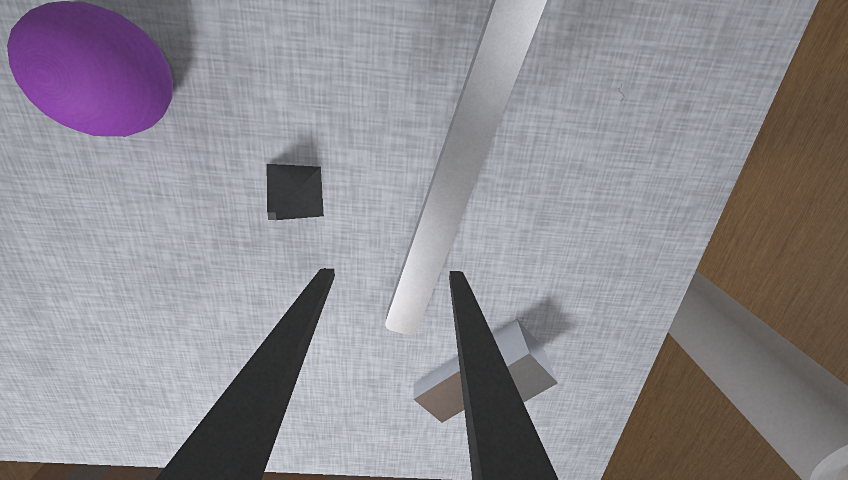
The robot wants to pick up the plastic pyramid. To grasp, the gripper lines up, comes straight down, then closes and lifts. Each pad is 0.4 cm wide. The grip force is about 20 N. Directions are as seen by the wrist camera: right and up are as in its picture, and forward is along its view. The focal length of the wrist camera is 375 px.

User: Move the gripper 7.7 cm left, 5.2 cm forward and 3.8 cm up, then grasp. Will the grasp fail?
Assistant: No.

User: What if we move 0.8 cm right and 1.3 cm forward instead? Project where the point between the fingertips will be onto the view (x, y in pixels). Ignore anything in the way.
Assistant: (411, 271)

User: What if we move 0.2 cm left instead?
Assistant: (387, 273)

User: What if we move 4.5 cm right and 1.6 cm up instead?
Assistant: (499, 234)

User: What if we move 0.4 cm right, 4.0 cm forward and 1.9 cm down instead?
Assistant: (406, 303)

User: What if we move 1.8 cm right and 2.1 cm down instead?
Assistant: (434, 322)

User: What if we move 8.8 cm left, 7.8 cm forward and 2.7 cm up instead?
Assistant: (262, 219)

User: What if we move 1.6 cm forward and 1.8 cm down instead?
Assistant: (394, 309)

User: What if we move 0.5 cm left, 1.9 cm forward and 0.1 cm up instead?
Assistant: (384, 267)
